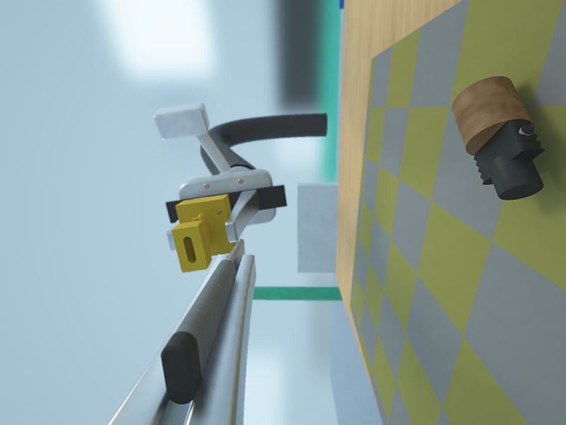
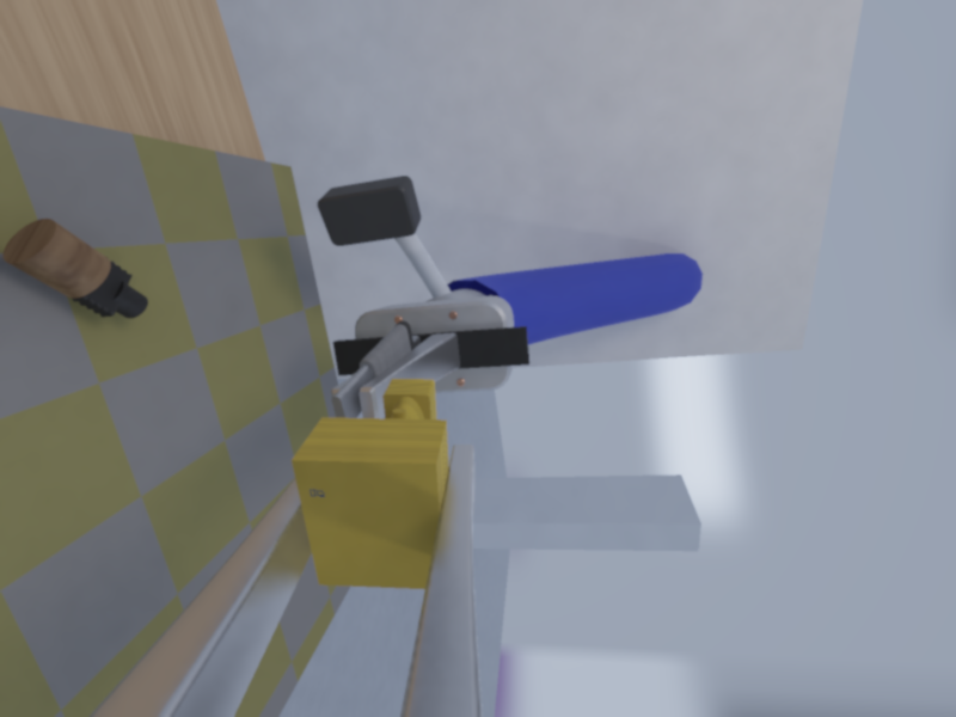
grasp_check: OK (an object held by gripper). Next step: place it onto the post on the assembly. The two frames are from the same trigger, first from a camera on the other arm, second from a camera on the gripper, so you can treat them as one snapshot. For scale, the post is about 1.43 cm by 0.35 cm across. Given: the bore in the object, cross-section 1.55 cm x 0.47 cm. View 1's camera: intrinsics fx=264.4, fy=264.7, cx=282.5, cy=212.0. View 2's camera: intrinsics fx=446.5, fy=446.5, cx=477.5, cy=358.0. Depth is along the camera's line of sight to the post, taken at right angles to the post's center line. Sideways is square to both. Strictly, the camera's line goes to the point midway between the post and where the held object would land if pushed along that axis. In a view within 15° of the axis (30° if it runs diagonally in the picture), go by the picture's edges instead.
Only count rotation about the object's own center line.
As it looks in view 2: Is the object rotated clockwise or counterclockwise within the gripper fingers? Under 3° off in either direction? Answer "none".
none
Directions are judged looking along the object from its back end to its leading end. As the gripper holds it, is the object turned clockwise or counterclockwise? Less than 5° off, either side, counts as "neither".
neither
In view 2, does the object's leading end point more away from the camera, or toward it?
Away
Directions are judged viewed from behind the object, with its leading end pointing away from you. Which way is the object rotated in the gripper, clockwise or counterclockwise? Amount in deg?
0.0°
